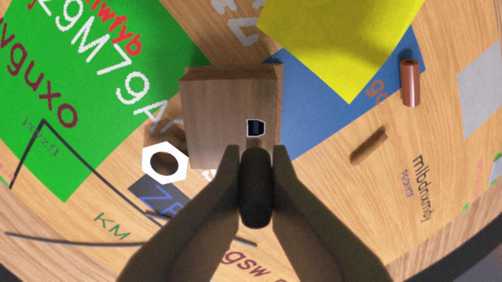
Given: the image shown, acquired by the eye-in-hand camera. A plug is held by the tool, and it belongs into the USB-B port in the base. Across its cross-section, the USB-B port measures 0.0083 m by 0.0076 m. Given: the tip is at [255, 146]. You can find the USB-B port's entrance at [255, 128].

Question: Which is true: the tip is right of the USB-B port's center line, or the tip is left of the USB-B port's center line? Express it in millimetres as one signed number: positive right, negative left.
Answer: -0.1
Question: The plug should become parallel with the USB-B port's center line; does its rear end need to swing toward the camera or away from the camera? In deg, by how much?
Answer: 0°
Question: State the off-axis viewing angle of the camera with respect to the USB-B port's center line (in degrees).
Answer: 27
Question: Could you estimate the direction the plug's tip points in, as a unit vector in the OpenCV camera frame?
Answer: [0.00, -0.49, 0.87]
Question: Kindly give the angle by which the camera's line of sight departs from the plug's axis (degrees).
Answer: 31
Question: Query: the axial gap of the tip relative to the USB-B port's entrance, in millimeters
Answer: 16.6
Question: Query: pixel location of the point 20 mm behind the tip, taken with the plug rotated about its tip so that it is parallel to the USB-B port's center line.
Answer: [255, 177]
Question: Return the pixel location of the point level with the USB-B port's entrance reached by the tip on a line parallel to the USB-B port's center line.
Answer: [255, 128]
